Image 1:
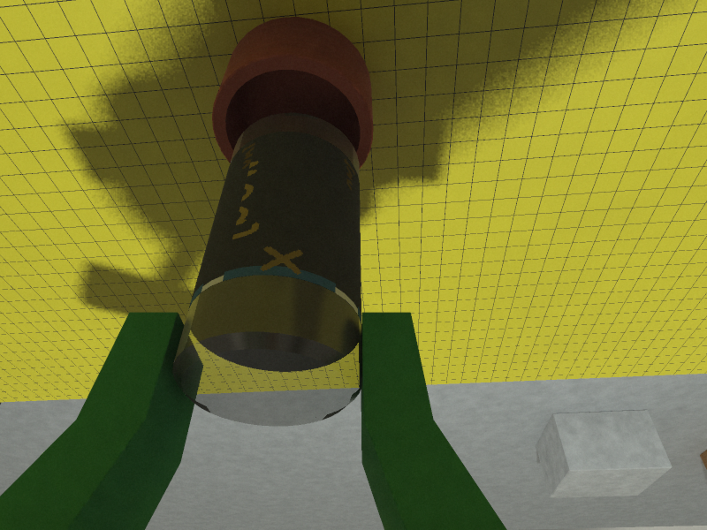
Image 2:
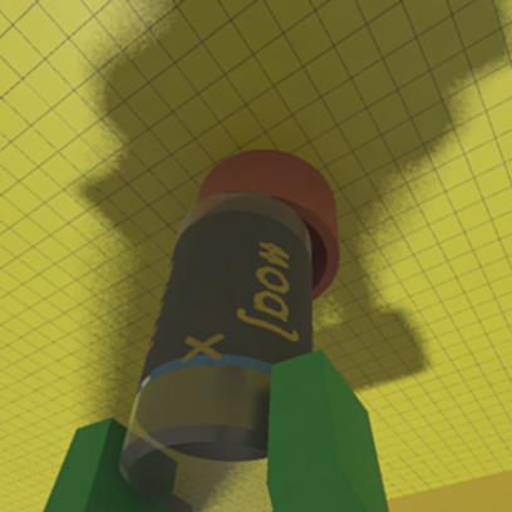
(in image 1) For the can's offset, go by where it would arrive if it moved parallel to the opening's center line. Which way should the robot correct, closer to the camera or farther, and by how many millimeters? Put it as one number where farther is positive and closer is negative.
-9 mm
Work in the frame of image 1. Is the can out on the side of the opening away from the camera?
Yes
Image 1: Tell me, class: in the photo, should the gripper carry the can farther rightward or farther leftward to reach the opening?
It should carry it farther leftward.
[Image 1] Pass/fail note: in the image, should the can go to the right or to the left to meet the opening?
To the left
